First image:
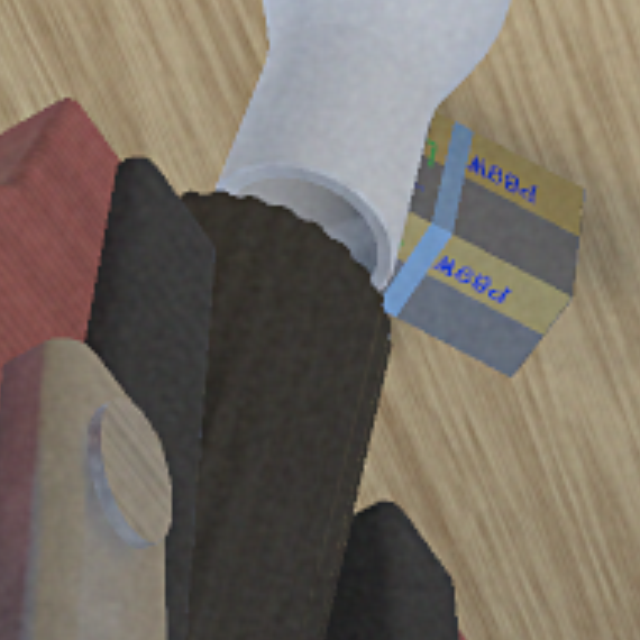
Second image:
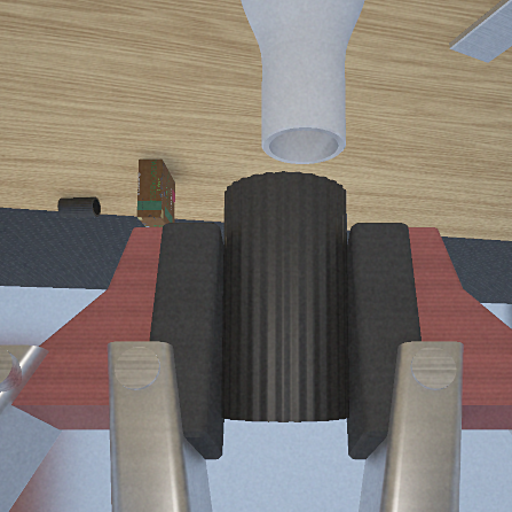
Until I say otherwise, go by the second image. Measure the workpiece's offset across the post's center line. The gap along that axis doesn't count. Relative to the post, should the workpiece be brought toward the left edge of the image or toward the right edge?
It should be brought toward the right edge.
